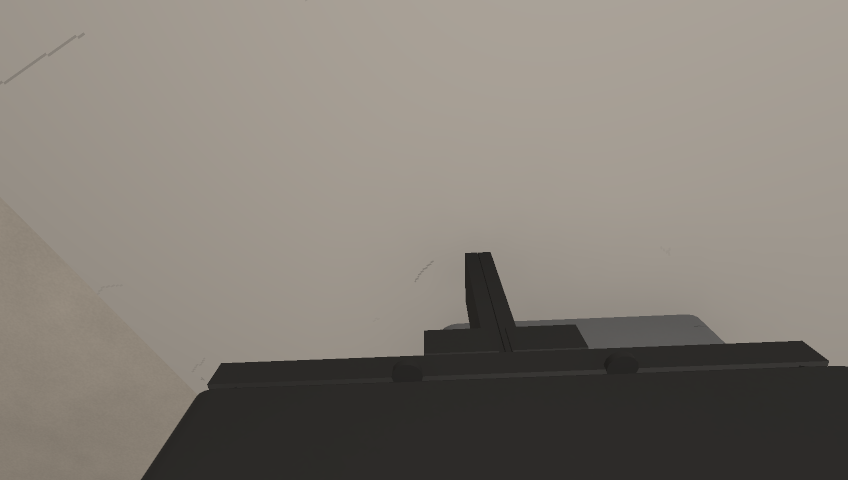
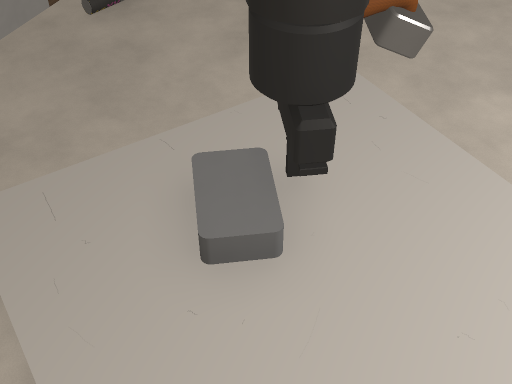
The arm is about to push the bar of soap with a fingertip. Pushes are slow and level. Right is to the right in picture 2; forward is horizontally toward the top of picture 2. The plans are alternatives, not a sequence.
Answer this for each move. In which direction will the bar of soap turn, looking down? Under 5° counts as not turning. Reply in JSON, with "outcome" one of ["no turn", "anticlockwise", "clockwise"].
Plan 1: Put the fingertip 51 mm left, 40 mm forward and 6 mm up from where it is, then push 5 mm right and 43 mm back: {"outcome": "no turn"}
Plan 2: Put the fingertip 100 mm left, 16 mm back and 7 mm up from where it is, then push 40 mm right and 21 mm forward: {"outcome": "clockwise"}
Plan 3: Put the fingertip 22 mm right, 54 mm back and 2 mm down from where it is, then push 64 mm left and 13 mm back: {"outcome": "clockwise"}
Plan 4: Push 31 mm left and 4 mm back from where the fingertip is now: {"outcome": "anticlockwise"}
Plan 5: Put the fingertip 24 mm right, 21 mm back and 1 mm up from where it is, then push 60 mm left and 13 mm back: {"outcome": "no turn"}
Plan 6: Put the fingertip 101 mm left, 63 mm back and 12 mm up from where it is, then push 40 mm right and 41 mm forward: {"outcome": "clockwise"}
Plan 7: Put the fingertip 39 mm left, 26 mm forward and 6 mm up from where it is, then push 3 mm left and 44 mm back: {"outcome": "no turn"}
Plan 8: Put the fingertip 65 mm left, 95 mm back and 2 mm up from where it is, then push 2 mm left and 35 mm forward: {"outcome": "clockwise"}
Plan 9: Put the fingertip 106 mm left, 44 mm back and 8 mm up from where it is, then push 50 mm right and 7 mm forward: {"outcome": "no turn"}
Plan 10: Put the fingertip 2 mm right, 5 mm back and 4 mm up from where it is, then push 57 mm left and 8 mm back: {"outcome": "anticlockwise"}
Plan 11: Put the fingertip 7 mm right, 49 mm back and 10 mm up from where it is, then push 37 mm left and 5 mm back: {"outcome": "clockwise"}
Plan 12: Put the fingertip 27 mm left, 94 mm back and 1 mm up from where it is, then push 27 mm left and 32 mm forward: {"outcome": "clockwise"}
